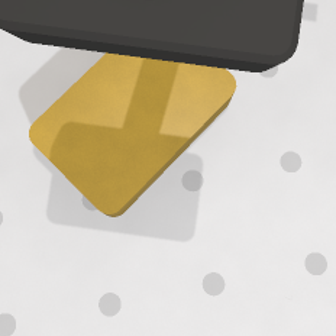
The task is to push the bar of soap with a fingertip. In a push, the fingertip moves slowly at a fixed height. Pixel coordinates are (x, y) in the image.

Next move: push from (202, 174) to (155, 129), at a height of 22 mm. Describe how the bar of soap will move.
It slides along with almost no turn.
